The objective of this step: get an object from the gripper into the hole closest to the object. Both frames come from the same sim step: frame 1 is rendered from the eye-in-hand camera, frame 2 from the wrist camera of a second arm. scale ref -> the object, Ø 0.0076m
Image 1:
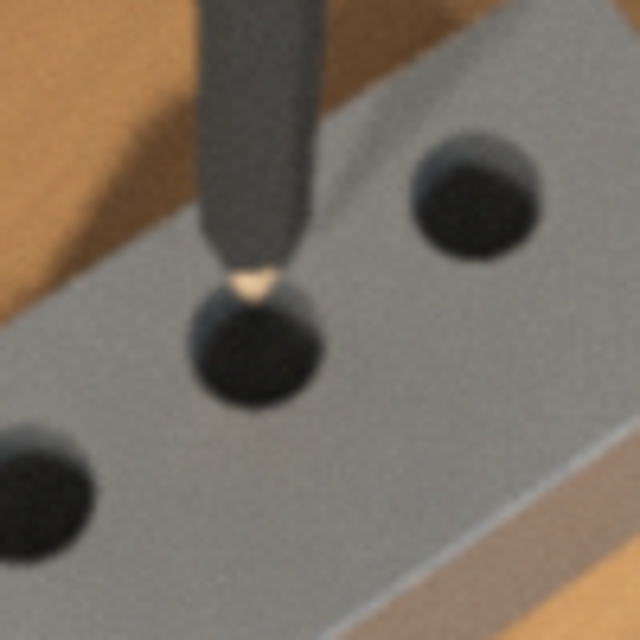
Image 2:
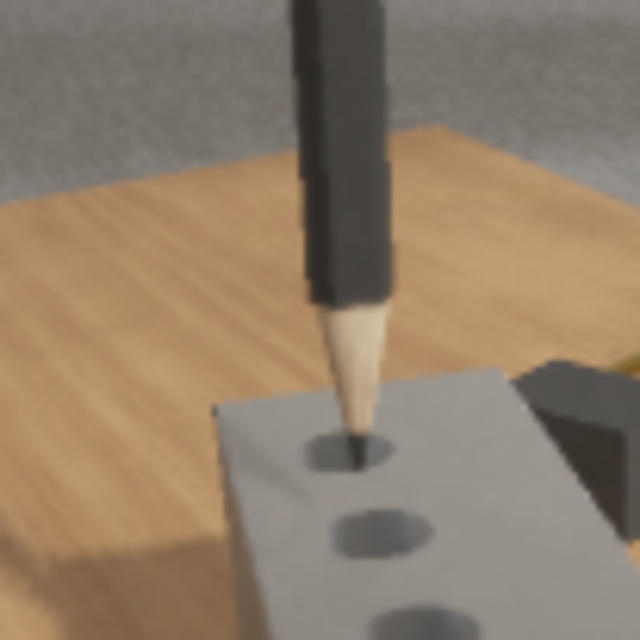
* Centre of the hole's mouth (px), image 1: (256, 342)
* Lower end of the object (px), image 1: (252, 298)
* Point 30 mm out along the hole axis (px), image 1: (231, 204)
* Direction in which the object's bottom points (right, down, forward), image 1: [-0.06, 0.48, 0.87]
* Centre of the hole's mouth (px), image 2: (377, 533)
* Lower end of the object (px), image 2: (360, 469)
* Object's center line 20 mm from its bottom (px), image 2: (348, 248)
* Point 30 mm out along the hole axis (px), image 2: (352, 209)
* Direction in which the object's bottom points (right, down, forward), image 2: [0.04, 0.90, 0.43]
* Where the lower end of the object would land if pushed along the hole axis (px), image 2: (365, 532)
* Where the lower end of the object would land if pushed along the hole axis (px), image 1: (257, 325)
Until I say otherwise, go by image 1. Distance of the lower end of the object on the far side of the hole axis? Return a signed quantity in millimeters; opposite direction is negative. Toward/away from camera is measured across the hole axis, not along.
1
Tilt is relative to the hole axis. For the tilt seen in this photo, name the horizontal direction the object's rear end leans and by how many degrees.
Right, 4°
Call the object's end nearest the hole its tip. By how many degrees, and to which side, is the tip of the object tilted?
4° to the left
